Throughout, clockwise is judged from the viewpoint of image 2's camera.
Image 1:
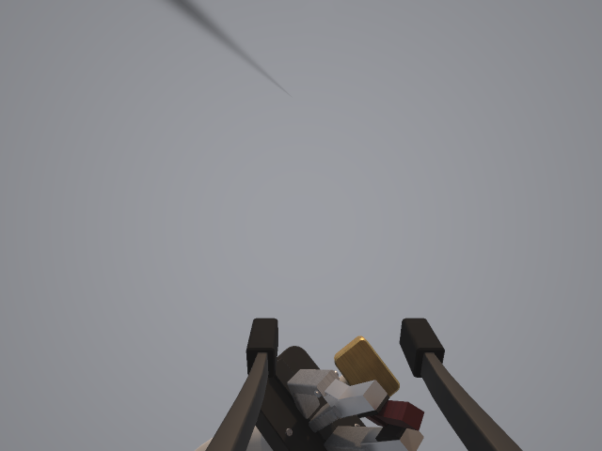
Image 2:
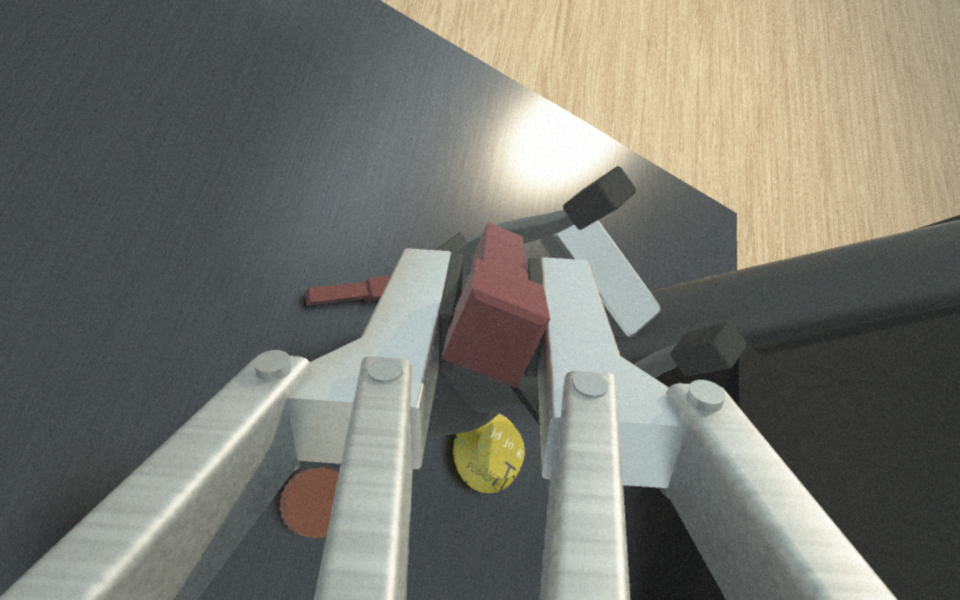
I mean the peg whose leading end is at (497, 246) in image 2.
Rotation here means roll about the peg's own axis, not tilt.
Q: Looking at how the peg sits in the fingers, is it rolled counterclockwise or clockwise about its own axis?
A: Clockwise
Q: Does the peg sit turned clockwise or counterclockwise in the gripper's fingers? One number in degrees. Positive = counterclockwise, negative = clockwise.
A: -19.4
